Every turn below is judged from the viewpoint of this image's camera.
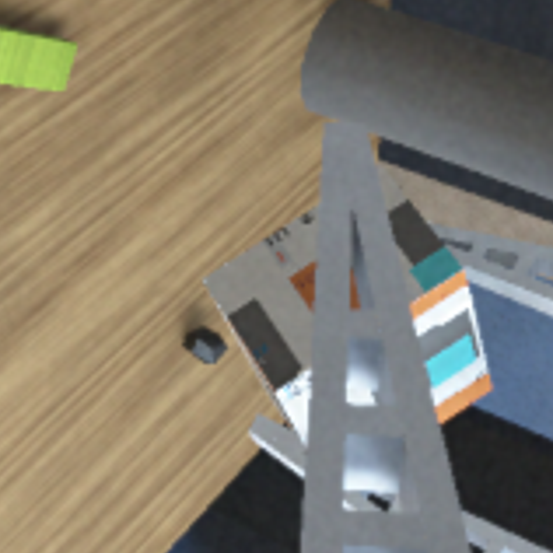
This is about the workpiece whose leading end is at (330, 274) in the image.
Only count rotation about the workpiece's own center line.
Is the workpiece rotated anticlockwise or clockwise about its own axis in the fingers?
clockwise
